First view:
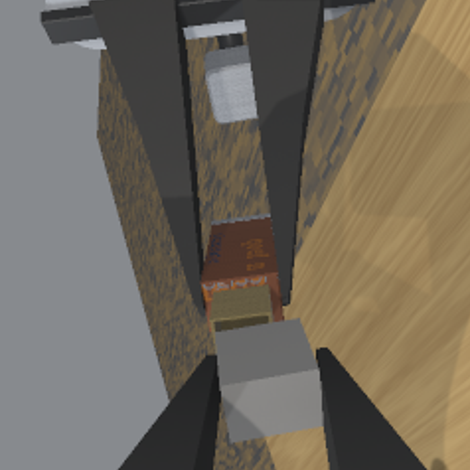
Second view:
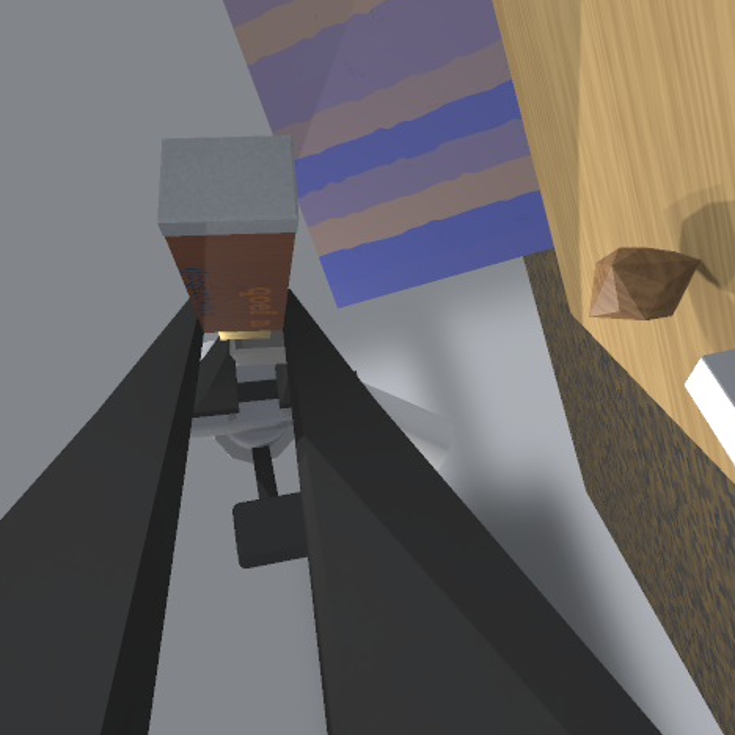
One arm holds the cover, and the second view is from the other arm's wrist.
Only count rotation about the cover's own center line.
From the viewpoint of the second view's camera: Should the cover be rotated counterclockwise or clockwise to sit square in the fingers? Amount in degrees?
3.6° counterclockwise

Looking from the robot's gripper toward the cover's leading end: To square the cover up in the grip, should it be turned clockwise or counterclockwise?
Clockwise
